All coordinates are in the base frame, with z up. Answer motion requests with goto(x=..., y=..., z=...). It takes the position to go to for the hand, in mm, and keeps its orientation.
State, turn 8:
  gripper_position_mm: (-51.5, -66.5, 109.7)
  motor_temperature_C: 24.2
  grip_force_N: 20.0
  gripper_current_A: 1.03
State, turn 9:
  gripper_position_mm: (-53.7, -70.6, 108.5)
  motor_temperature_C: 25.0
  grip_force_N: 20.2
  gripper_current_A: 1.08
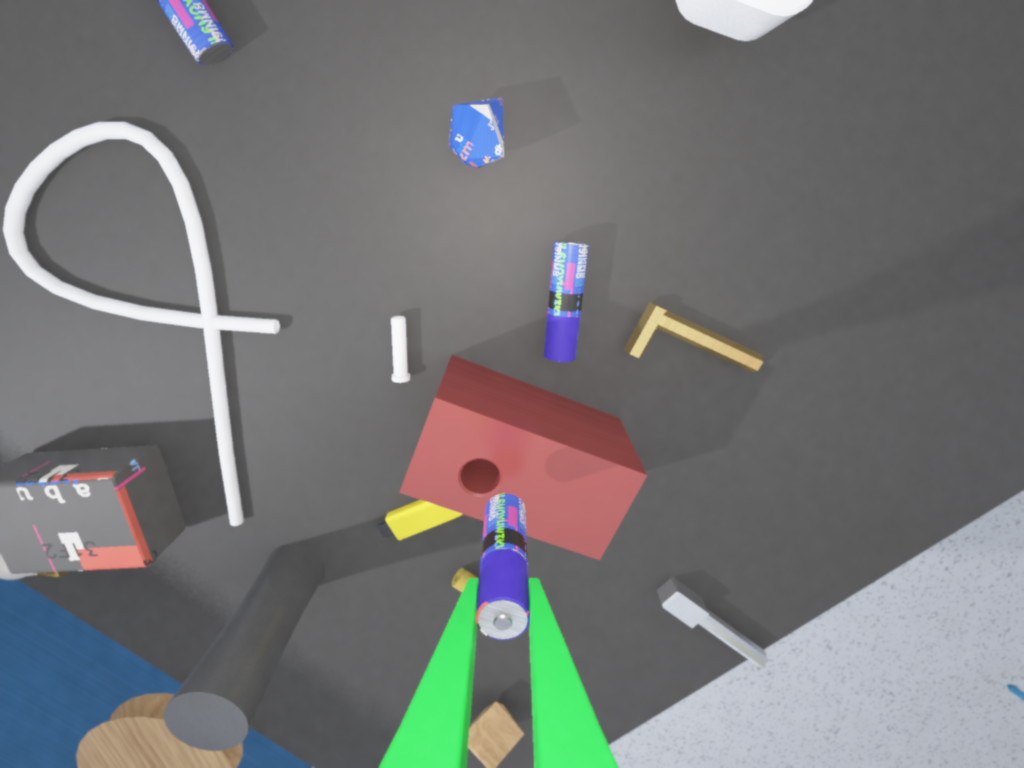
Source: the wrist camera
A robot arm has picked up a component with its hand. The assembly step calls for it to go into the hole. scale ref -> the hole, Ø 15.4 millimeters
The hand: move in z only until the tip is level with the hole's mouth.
goto(x=-53.7, y=-70.6, z=91.4)
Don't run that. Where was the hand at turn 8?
(-51.5, -66.5, 109.7)
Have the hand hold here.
goto(x=-53.7, y=-70.6, z=108.5)
